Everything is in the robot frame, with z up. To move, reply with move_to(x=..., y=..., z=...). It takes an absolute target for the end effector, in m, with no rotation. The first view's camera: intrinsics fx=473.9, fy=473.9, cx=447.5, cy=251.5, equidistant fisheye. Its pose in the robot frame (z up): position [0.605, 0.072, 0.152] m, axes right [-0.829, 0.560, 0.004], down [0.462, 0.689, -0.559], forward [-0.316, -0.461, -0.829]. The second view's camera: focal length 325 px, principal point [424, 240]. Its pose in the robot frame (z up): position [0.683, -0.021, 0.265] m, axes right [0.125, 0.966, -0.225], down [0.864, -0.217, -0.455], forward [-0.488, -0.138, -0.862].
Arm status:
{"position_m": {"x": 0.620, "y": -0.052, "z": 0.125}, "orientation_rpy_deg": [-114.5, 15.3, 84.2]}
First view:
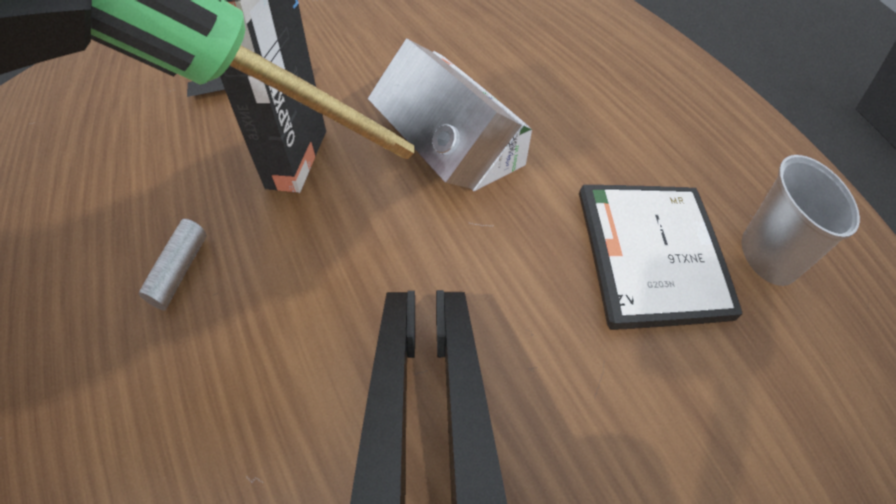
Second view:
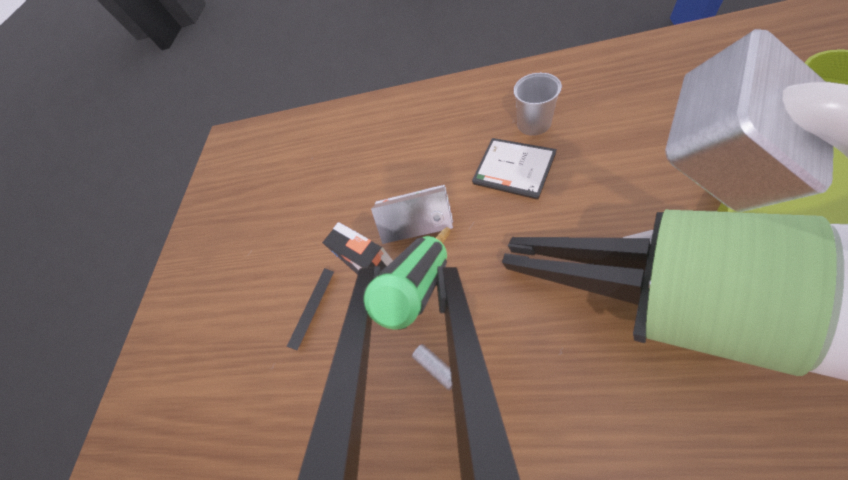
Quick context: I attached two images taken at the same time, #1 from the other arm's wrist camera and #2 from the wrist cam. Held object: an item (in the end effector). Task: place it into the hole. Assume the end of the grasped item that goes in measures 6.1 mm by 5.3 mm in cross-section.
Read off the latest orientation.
[-114.5, 15.3, 84.2]
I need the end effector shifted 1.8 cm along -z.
move_to(x=0.620, y=-0.052, z=0.107)
